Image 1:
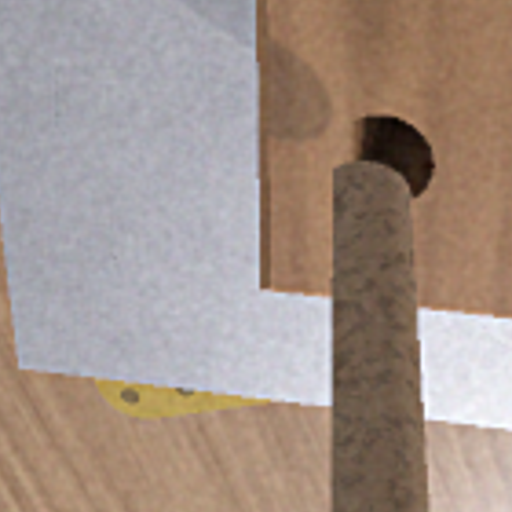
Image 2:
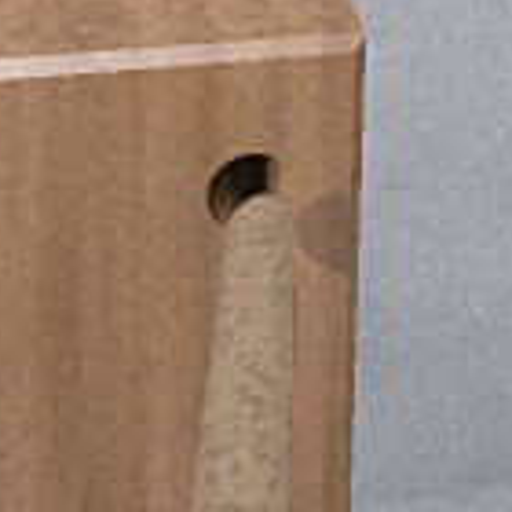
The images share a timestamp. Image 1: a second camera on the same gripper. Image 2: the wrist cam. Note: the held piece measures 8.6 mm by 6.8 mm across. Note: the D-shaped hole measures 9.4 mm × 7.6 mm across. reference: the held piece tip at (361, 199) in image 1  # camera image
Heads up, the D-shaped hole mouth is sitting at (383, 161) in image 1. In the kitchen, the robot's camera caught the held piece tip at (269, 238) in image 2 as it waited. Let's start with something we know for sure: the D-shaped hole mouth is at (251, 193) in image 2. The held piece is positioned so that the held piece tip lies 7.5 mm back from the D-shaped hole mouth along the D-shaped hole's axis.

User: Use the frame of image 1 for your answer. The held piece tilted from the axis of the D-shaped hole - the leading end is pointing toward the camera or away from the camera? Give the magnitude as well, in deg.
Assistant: toward, 9 deg

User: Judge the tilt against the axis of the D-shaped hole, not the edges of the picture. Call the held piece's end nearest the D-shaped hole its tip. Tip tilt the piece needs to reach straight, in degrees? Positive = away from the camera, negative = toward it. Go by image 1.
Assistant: +9°

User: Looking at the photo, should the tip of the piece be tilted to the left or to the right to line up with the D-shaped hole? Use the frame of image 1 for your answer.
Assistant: To the right.

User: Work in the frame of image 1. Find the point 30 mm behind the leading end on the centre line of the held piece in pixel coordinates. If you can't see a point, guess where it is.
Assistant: (366, 484)

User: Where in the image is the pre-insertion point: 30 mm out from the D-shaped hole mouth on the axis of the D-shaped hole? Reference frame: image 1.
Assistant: (316, 351)

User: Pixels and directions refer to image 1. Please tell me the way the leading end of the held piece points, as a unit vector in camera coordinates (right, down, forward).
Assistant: [-0.04, -0.66, 0.75]

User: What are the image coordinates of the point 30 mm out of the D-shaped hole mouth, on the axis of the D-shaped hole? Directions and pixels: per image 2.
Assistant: (306, 411)

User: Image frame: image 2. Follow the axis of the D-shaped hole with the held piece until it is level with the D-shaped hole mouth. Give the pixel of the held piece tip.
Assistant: (258, 193)

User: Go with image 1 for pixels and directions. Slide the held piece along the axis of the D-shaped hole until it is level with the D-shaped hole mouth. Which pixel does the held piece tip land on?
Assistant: (375, 160)

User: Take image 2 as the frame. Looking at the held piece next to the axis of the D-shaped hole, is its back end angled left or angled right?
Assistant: left
